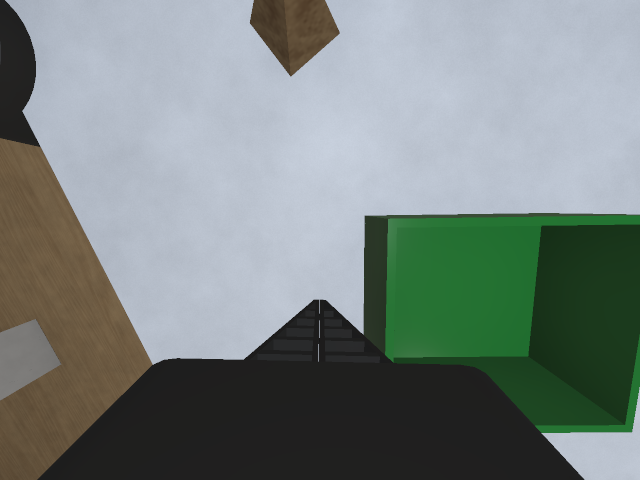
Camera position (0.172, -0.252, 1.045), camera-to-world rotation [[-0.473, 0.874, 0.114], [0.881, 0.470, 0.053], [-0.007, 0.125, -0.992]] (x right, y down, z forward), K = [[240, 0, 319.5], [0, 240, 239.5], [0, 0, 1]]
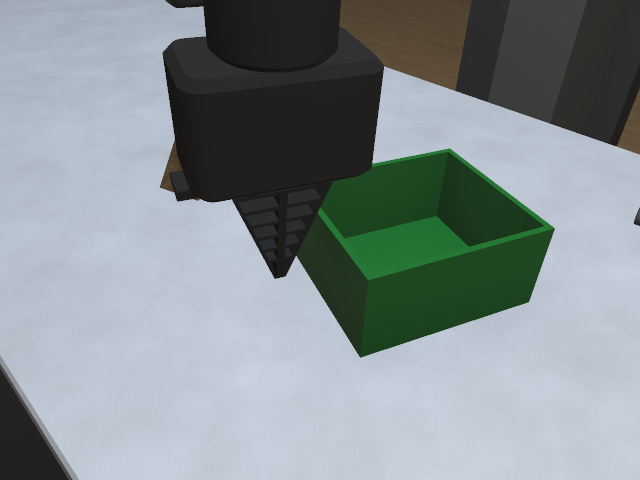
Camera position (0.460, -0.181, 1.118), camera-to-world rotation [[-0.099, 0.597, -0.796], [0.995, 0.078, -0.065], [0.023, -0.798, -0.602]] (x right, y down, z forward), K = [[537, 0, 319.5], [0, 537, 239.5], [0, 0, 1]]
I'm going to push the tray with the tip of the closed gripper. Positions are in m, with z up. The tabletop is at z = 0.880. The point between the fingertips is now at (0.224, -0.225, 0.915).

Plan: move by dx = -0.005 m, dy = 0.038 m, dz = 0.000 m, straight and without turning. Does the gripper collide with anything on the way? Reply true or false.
true

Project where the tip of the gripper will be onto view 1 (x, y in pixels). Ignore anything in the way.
(381, 335)

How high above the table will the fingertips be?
0.035 m

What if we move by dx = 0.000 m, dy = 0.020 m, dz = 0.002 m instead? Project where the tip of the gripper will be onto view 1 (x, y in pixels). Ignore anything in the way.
(350, 331)

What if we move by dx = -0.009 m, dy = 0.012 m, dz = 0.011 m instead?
(348, 317)
